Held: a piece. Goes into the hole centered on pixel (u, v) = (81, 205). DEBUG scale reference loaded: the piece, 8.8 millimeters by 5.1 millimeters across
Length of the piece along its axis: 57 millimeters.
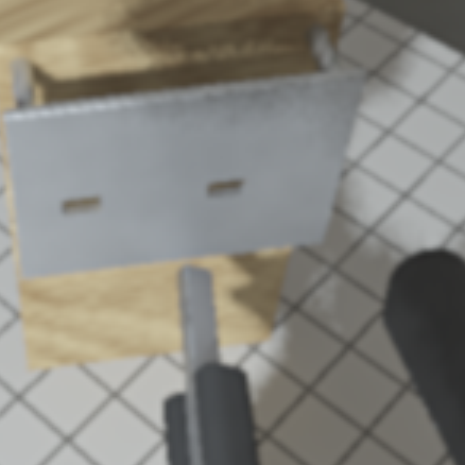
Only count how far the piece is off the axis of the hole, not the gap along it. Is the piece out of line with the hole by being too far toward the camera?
No

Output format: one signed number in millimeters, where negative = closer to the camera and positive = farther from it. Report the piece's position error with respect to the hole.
37

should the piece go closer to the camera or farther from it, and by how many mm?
closer to the camera, 37 mm

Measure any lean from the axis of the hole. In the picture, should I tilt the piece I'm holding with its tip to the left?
Yes

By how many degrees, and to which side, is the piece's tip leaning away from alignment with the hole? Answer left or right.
7 degrees, right

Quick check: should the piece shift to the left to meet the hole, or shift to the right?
It should shift to the left.

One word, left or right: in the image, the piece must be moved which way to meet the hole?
left

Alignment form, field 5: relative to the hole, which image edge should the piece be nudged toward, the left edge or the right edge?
Left edge

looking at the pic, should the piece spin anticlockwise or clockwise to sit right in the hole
anticlockwise

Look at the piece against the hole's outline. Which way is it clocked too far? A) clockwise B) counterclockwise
A
